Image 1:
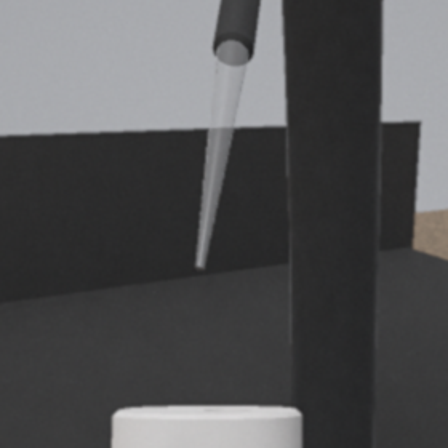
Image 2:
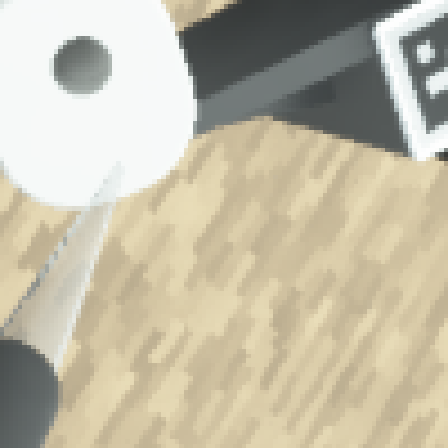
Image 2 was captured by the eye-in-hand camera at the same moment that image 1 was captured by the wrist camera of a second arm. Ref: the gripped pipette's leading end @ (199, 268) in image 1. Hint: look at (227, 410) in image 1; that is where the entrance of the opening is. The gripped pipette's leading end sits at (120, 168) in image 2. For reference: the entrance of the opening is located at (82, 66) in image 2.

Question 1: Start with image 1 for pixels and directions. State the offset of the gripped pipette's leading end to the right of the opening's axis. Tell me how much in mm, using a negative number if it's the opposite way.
-3.9
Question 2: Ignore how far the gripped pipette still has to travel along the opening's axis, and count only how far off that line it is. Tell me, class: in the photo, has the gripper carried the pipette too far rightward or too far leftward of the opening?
It has carried it too far leftward.
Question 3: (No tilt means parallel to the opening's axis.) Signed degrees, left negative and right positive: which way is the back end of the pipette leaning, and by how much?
+6°
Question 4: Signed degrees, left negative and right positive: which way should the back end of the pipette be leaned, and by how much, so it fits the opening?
-6°
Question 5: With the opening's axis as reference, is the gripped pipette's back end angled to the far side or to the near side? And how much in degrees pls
far side, 21°
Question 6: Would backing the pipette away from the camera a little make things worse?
Yes
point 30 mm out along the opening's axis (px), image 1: (229, 185)
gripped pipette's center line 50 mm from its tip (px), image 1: (237, 22)
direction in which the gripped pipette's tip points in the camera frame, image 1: [-0.09, 0.87, -0.49]
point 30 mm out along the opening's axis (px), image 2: (151, 161)
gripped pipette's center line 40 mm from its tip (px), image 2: (19, 367)
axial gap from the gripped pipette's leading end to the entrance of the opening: 18.8 mm
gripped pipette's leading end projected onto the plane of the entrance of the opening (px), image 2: (79, 108)
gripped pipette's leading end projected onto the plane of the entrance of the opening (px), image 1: (197, 409)
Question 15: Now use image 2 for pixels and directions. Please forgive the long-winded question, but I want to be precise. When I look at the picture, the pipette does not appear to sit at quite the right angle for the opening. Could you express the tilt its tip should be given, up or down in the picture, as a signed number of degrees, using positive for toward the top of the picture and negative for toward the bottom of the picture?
-2°
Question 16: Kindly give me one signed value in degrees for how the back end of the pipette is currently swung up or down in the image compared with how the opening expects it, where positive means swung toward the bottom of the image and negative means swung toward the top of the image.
+2°
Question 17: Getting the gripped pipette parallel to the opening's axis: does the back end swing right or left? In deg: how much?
right, 22°
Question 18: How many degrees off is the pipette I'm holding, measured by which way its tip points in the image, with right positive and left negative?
22°
